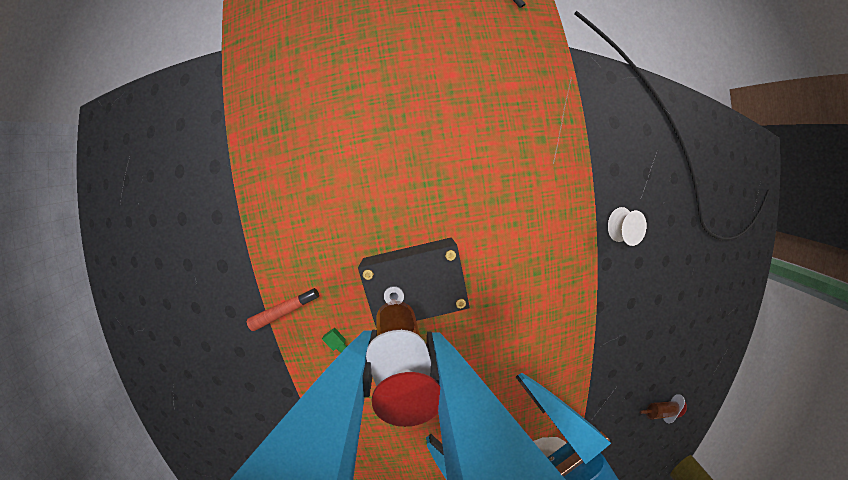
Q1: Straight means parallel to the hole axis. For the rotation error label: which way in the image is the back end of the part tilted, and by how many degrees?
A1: Right, 5°
